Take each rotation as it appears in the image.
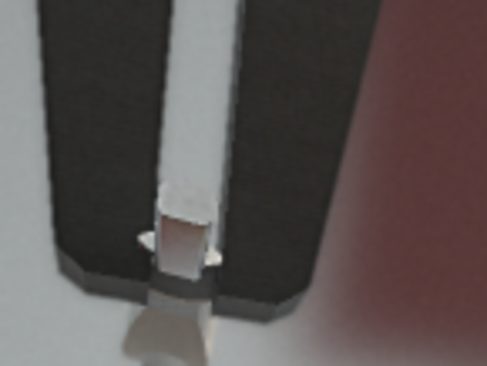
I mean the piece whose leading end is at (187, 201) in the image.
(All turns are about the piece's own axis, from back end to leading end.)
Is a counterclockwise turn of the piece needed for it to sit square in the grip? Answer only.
Yes

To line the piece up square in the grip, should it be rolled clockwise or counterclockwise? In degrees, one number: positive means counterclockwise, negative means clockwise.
5
